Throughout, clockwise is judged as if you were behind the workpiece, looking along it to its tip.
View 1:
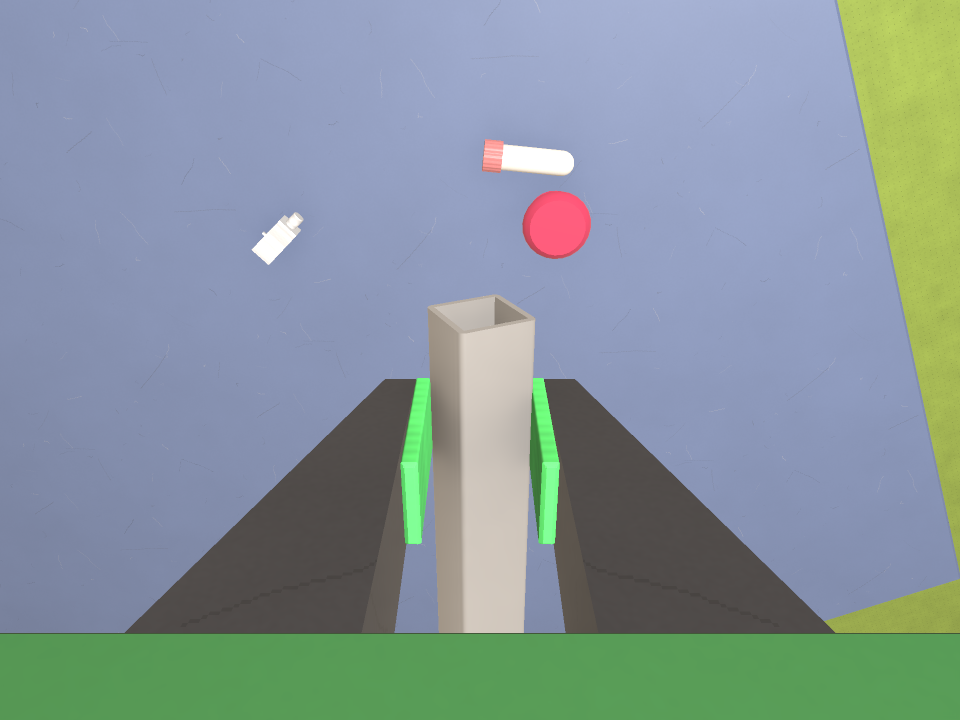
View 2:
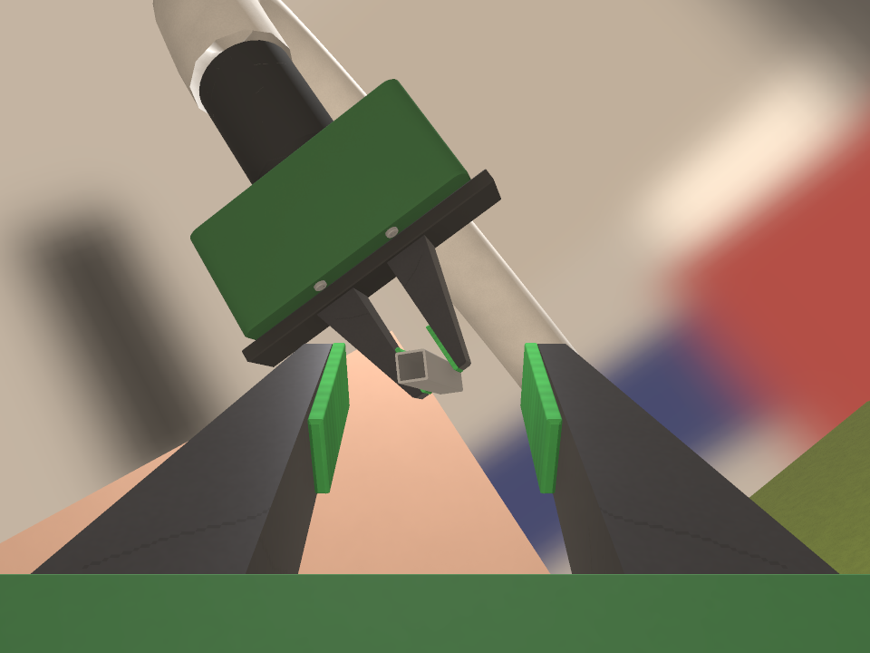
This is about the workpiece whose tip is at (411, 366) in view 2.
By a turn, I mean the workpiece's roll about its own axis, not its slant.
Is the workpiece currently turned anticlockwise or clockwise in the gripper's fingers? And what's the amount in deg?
27° anticlockwise
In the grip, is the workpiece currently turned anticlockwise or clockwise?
anticlockwise
